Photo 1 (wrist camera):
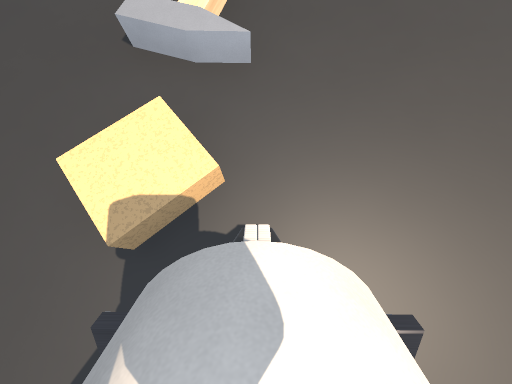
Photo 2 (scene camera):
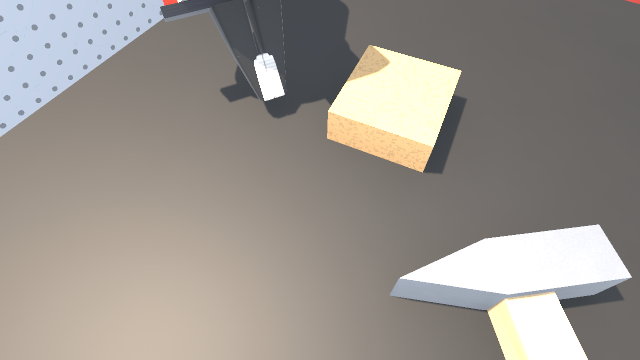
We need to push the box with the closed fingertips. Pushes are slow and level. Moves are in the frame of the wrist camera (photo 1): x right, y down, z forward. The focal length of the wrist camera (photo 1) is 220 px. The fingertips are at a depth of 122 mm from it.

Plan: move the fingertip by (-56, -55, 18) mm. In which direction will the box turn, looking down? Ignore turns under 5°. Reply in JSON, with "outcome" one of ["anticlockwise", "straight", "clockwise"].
{"outcome": "anticlockwise"}

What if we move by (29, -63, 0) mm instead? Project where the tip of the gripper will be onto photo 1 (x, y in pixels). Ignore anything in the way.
(309, 120)

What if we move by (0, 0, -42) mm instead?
(257, 255)
